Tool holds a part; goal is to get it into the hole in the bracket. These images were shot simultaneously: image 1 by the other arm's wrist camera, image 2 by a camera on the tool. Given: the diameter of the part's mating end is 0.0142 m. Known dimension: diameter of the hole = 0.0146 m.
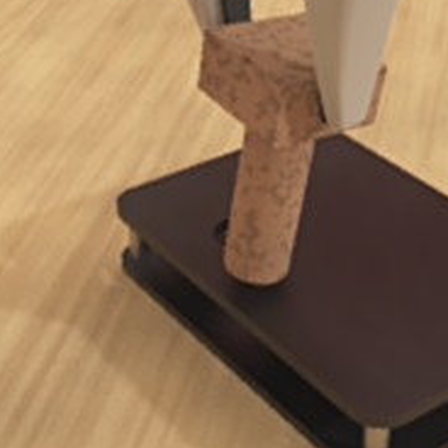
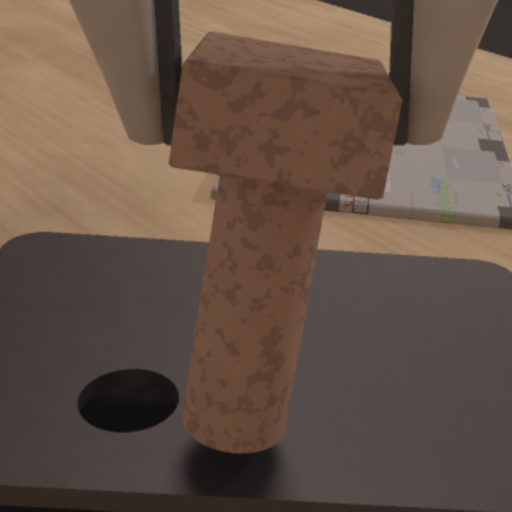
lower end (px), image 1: [255, 263]
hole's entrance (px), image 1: [243, 232]
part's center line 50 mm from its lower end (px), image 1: [295, 50]
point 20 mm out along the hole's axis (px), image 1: [243, 157]
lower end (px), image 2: [233, 421]
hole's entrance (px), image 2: [128, 399]
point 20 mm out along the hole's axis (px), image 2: [130, 277]
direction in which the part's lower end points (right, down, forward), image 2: [-0.17, 0.97, 0.18]
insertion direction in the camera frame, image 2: [-0.08, 0.95, 0.29]
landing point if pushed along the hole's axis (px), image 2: [232, 443]
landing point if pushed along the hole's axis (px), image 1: [255, 277]
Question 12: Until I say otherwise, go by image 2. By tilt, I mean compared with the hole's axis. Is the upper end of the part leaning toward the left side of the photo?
No
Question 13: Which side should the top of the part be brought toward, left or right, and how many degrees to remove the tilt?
Left, 6°
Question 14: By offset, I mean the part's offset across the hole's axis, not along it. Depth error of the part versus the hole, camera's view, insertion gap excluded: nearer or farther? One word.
nearer
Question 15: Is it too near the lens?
Yes
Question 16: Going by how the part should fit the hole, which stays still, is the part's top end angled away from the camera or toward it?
The top end is angled 6 degrees away from the camera.
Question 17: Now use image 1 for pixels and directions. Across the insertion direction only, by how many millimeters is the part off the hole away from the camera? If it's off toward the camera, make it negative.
-18 mm
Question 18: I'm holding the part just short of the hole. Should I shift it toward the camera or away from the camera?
I should shift it away from the camera.
